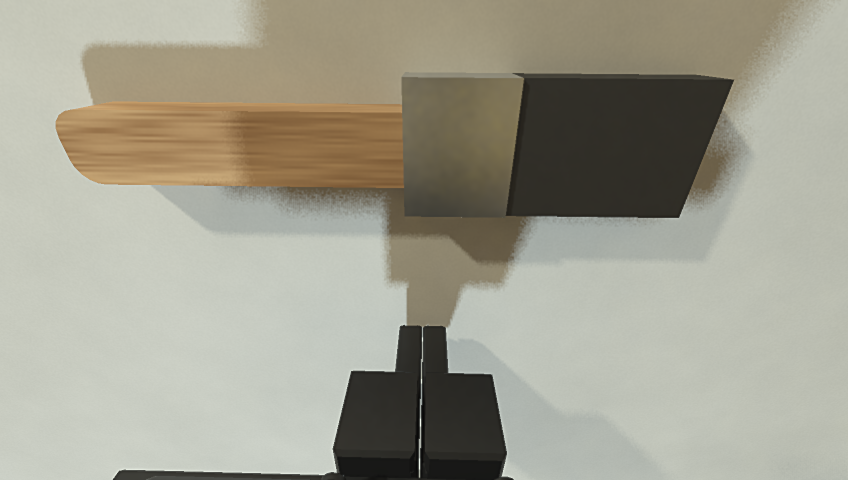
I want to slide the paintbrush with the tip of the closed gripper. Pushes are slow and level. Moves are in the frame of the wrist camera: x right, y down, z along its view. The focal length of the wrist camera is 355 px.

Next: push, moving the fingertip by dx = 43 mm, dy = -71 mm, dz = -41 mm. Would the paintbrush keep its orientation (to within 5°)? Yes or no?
No

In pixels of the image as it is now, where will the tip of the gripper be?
(610, 81)

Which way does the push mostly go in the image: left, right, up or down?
up
